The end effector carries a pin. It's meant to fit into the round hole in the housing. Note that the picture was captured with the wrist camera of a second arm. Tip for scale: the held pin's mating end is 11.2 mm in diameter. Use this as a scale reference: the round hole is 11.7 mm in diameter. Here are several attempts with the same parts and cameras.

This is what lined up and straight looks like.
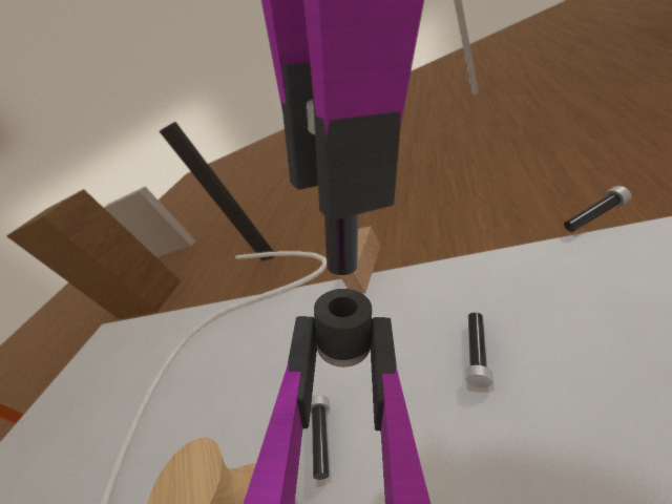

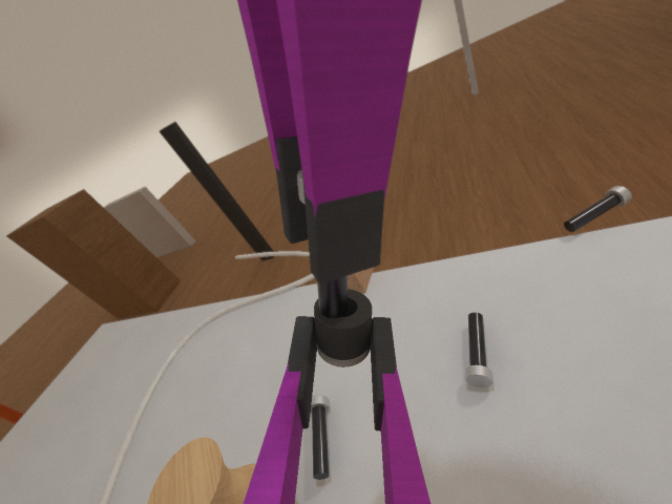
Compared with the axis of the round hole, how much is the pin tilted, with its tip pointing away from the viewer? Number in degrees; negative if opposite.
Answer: +2

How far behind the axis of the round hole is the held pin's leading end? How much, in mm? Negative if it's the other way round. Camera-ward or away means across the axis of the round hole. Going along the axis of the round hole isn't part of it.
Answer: -2.1

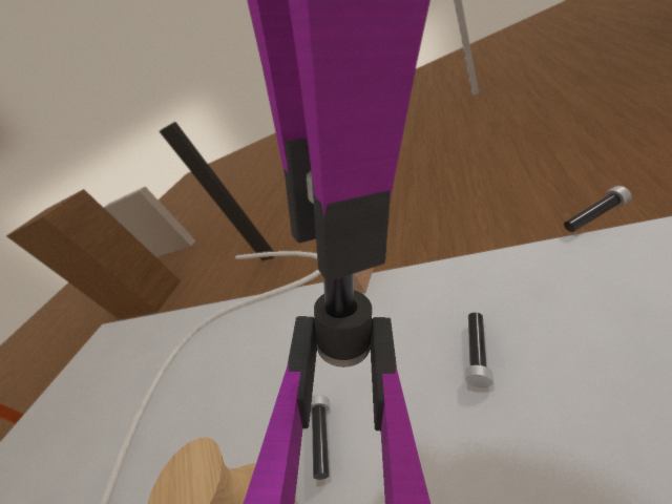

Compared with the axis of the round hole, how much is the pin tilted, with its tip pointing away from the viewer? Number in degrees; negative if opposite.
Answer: 0

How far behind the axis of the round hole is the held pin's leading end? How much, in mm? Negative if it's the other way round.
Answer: -0.9

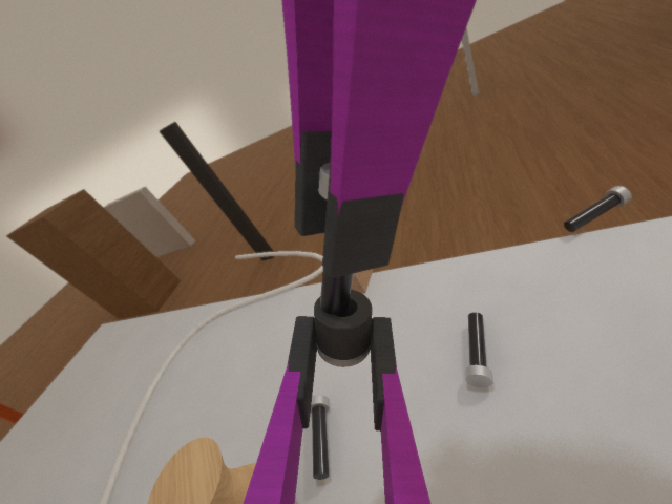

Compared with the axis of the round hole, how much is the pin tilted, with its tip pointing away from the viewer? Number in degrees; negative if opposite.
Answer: +1

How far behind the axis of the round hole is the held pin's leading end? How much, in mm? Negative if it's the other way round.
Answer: -0.3

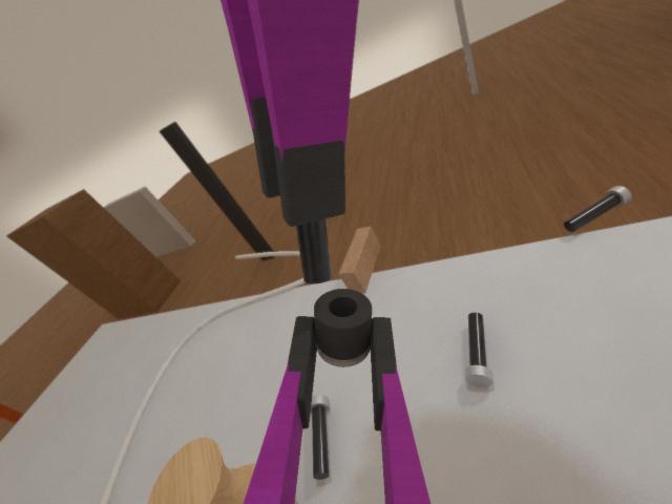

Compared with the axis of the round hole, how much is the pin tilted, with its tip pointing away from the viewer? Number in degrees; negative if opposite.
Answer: -16

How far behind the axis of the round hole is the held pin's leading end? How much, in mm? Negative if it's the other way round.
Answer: +5.5

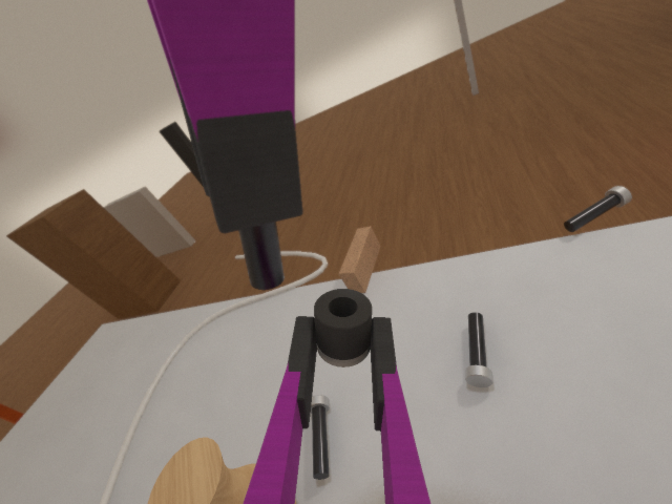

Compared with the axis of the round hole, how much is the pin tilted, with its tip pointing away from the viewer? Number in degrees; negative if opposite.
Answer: 0

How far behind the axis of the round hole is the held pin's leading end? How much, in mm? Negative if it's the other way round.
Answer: -6.8

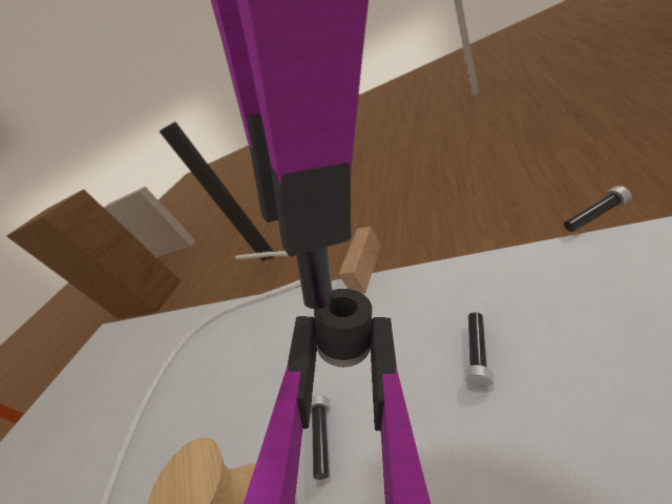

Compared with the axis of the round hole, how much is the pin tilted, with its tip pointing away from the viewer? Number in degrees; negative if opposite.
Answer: -8

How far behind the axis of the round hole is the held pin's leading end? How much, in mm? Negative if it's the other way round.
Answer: -3.8

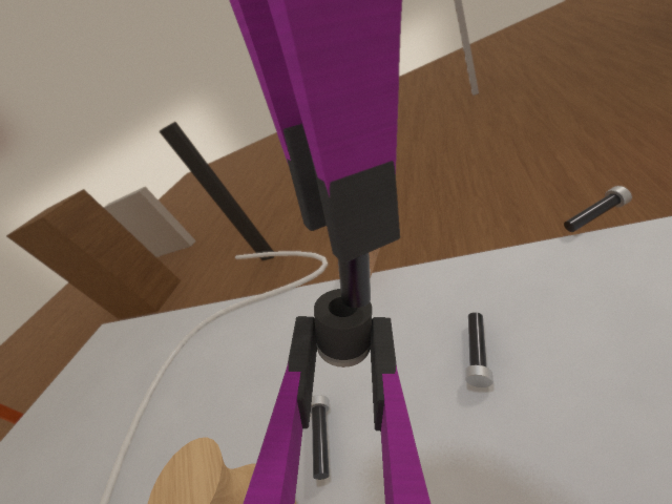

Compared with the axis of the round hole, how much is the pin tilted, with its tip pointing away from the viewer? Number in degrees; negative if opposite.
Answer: -5

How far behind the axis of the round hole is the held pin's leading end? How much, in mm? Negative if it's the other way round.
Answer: -1.7
